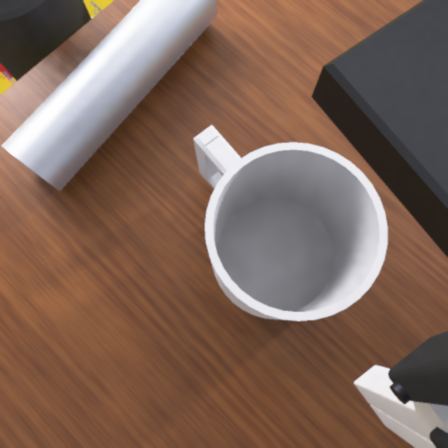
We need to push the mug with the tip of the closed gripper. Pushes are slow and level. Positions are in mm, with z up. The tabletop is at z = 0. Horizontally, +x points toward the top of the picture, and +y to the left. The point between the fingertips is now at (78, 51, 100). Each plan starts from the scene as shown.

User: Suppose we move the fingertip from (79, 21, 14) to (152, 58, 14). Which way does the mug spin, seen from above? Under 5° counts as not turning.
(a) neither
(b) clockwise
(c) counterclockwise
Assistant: c

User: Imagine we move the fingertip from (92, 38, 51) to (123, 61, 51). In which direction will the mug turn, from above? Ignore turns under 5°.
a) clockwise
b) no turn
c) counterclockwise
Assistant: b

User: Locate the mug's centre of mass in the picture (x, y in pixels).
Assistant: (274, 237)

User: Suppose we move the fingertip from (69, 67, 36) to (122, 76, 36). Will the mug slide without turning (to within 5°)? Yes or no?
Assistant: Yes

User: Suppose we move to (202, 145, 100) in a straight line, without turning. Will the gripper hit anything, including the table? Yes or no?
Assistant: No

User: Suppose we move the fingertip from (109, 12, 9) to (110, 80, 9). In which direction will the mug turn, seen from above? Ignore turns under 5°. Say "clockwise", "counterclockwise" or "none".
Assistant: clockwise

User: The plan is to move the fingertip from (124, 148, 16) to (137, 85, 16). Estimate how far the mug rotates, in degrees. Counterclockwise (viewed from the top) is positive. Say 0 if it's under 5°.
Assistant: 24

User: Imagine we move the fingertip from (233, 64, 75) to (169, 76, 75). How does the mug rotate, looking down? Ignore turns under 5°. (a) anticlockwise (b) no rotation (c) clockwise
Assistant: b
